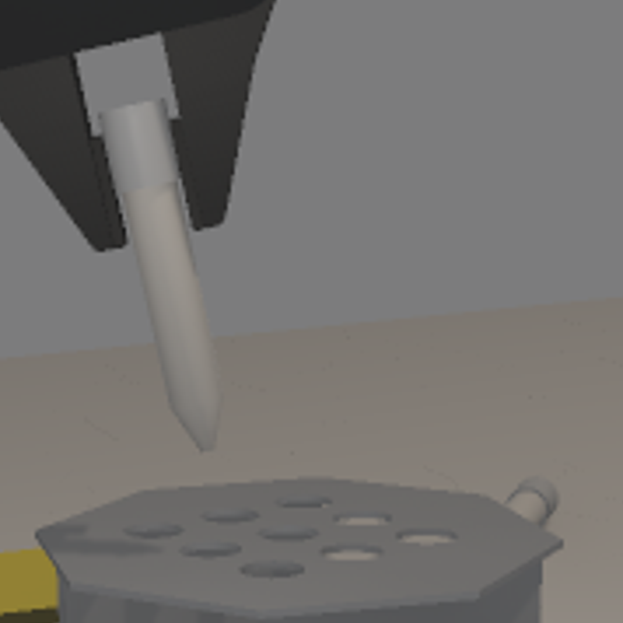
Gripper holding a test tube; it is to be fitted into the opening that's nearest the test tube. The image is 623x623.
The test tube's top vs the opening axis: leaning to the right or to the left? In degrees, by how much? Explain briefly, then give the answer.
Lower end at (207, 450)
50 mm back along its center line: (149, 186)
If it were straight, that would be at (202, 180)
The difference has a component of 53.5 px to the left
At about 5.48 px/mm, that's 53.5 / 5.48 = 9.8 mm
Its top leans asin(9.8 / 50) = 11° that way, so its lower end points to the right
Answer: Left, 11°
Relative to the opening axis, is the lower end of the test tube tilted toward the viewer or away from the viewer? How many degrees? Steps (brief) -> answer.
If it were straight, the test tube would be seen about 78° from end-on
It's seen about 81° from end-on
Its top leans 81 - 78 = 3° away from the viewer, so its lower end points toward the viewer
Answer: Toward, 3°
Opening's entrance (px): (210, 549)
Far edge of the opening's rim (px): (210, 541)
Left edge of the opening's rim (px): (178, 550)
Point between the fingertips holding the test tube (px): (160, 238)
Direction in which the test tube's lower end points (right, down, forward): [0.22, 0.95, 0.25]
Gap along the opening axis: 20.1 mm
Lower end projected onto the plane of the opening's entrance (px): (210, 553)
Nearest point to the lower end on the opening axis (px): (208, 447)
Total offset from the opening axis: 2.9 mm
